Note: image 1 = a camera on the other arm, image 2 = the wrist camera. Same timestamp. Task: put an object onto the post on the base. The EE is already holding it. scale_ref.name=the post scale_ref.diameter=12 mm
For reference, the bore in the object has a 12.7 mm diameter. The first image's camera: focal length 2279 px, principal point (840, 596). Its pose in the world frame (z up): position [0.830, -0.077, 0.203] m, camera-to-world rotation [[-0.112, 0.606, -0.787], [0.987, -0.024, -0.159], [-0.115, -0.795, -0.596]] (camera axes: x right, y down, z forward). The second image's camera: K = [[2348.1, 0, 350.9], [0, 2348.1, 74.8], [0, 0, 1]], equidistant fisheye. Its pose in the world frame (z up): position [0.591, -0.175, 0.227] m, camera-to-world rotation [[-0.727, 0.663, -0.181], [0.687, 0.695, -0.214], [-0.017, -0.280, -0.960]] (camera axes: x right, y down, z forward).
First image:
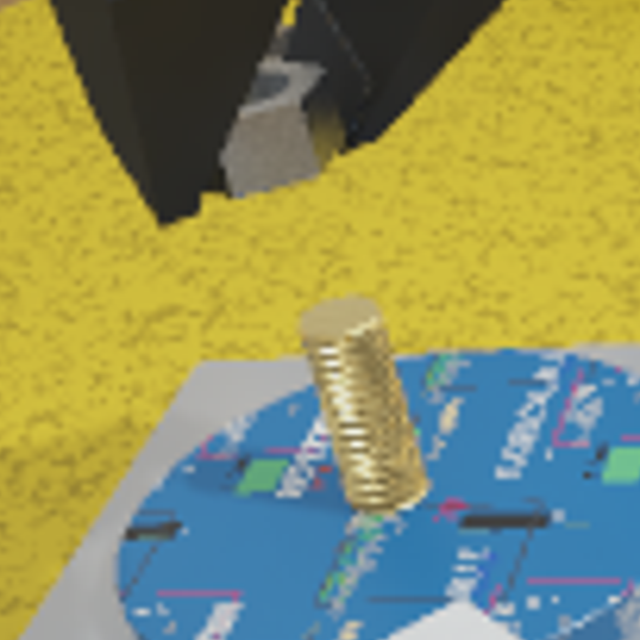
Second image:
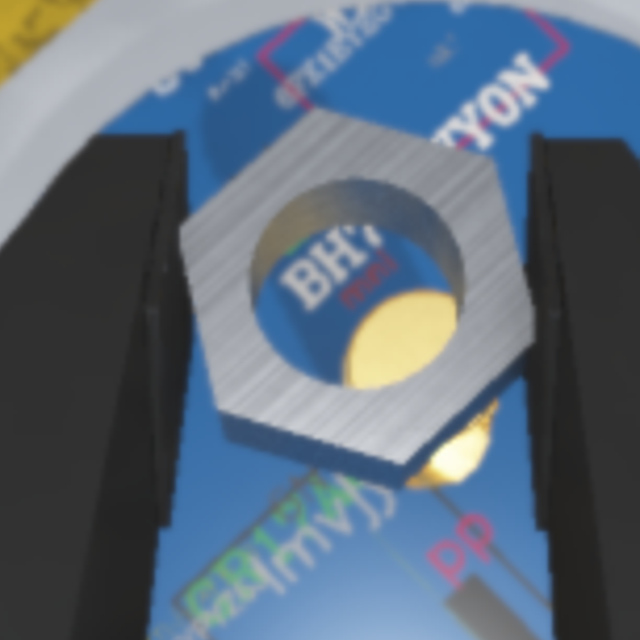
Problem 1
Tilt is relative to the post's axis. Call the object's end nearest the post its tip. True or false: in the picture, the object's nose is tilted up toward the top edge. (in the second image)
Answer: False
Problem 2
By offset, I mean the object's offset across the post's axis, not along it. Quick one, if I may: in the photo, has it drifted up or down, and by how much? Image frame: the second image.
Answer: Down, 1.2 mm
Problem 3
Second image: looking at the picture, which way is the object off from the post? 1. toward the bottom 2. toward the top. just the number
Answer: 1
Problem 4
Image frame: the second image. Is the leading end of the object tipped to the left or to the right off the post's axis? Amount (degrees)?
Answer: left, 1°
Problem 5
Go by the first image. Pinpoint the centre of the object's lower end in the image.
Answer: (263, 165)
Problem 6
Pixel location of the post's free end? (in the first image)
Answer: (338, 316)
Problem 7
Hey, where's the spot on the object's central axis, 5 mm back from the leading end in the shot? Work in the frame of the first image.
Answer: (252, 129)
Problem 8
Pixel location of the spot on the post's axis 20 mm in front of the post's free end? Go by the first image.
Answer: (300, 184)
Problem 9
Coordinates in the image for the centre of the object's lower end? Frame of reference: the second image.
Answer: (355, 322)
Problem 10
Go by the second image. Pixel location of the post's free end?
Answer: (425, 366)
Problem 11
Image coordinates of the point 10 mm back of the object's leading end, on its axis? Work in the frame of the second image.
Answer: (357, 282)
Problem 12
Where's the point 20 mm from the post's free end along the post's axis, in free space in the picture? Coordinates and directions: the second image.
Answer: (429, 317)
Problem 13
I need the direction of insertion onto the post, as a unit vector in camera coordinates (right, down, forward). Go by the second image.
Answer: [0.02, 0.28, 0.96]
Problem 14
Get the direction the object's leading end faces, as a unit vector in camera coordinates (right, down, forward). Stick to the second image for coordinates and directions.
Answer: [-0.01, 0.33, 0.94]
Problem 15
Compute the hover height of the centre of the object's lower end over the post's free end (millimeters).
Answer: 25.0 mm
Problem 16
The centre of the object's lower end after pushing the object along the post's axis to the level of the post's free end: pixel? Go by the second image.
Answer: (360, 383)
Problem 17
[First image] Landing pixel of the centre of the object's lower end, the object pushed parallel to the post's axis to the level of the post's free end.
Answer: (313, 332)
